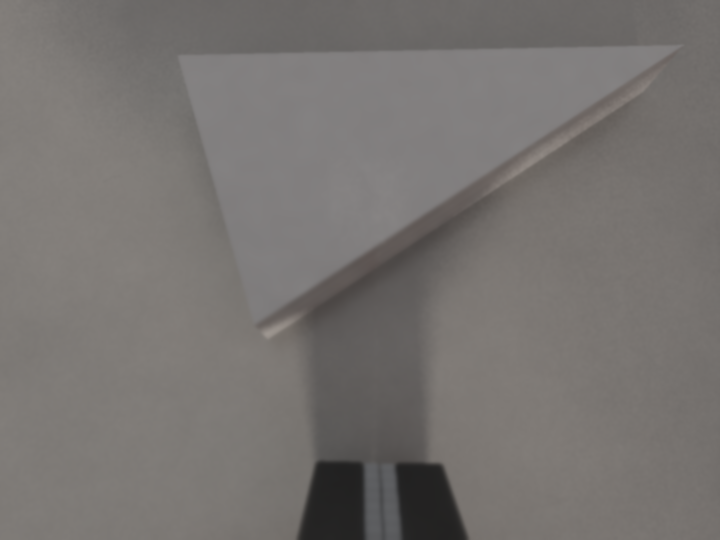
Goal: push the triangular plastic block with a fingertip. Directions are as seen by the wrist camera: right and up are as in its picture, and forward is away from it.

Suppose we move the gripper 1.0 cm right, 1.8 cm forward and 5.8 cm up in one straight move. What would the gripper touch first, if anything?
The triangular plastic block
